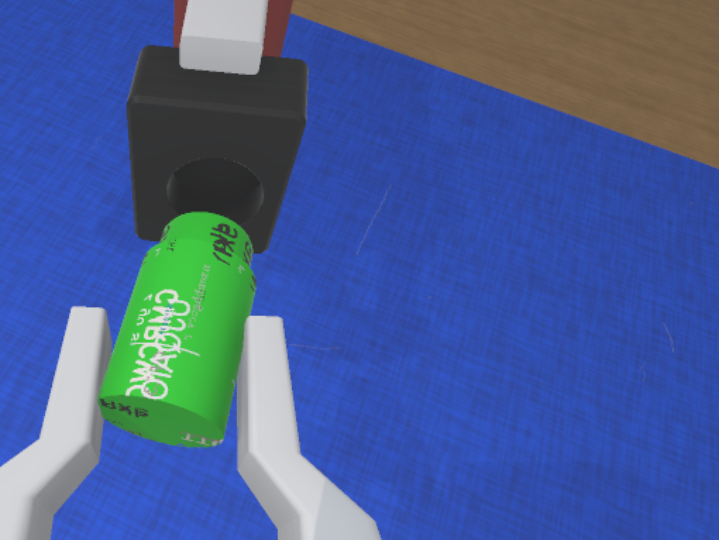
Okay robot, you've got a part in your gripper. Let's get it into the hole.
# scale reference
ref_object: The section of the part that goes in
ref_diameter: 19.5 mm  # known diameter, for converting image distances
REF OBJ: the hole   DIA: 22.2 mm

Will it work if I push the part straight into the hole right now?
Not yet. Tilt the part's rear end 5.8 degrees right, pivoting on its tip. Move the part 2.9 mm to the far side. Then slide it straight in.
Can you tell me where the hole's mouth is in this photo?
[214, 196]
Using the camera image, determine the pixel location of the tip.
[207, 243]
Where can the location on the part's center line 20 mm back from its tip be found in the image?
[186, 322]
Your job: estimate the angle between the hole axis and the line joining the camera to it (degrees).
46.8
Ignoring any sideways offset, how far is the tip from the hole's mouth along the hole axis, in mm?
15.6 mm
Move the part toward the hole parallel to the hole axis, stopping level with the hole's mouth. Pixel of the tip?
[215, 187]
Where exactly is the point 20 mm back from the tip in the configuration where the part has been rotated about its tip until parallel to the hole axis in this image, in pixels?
[196, 324]
